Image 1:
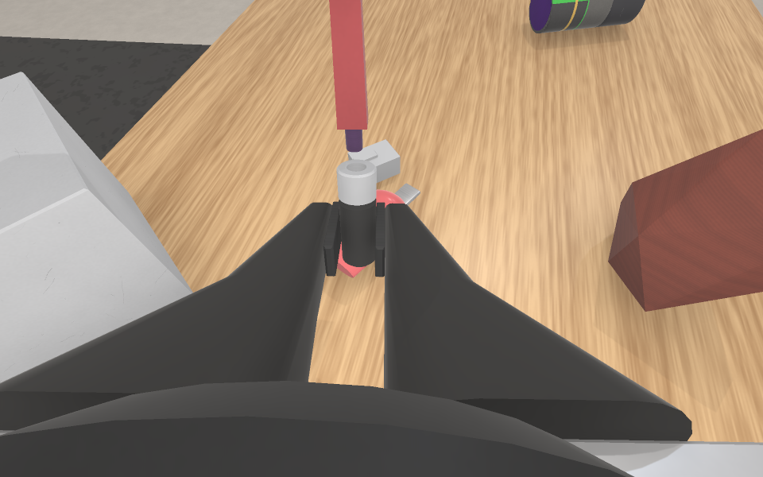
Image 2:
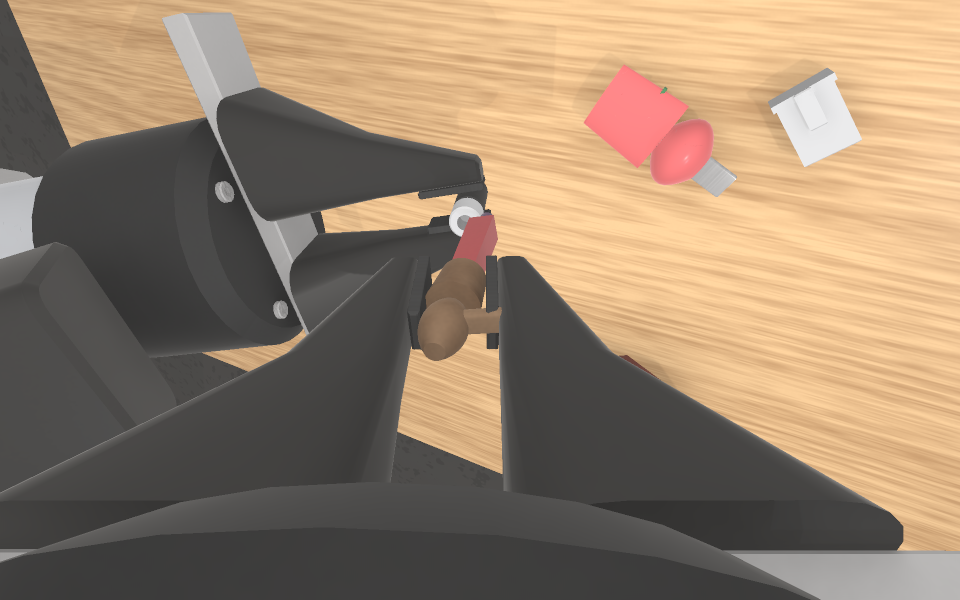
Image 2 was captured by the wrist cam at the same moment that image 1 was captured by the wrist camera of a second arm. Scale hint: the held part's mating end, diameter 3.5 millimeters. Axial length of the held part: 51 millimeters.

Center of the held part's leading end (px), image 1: (354,148)
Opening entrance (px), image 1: (356,167)
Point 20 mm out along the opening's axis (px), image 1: (352,57)
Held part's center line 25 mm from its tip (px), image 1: (346,11)
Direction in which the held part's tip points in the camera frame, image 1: [0.01, 0.75, 0.66]
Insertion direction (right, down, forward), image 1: [-0.01, 0.81, 0.59]
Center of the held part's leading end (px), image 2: (487,219)
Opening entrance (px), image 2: (465,222)
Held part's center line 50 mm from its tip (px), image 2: (436,347)
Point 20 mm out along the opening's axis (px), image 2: (454,260)
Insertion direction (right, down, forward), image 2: [0.08, -0.53, 0.85]
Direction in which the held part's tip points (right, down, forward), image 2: [0.17, -0.52, 0.84]
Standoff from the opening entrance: 1.5 mm
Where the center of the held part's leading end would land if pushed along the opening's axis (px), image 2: (487,216)
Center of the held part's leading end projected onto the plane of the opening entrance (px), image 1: (354,155)

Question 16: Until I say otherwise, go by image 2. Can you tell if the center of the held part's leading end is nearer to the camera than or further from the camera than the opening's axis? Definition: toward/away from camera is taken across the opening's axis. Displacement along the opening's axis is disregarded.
Nearer

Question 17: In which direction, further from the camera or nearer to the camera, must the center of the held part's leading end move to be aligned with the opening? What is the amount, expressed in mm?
Further, 2.8 mm

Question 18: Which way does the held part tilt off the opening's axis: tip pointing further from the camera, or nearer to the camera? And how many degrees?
Nearer, 1°

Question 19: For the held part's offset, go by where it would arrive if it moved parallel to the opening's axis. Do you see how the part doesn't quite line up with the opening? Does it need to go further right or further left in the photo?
It needs to go further left.

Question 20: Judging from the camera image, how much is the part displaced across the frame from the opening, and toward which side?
5.0 mm toward the right
